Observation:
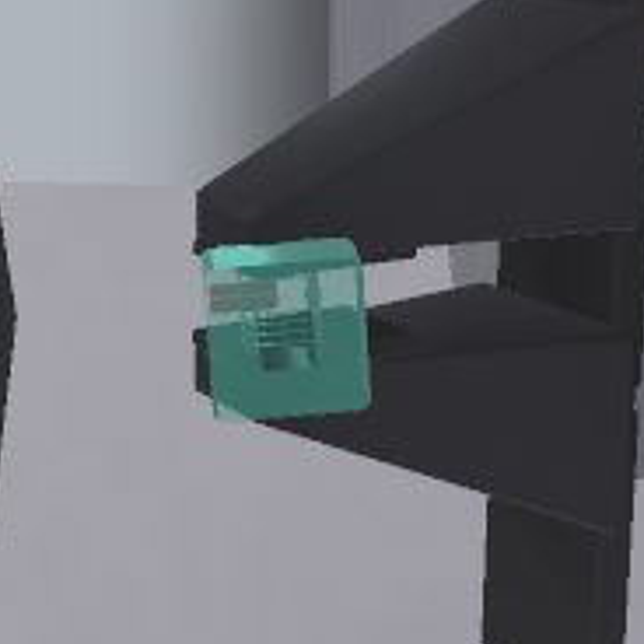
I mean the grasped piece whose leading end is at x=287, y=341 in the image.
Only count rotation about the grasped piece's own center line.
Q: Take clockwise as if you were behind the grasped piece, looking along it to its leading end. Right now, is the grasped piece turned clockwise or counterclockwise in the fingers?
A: clockwise
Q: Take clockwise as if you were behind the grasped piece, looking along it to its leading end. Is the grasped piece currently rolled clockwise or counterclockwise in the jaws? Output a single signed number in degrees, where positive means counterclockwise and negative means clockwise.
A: -5
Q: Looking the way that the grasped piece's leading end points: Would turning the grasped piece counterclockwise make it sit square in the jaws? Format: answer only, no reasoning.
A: yes
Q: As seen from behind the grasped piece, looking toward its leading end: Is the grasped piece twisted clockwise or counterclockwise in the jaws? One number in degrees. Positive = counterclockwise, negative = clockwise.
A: -5
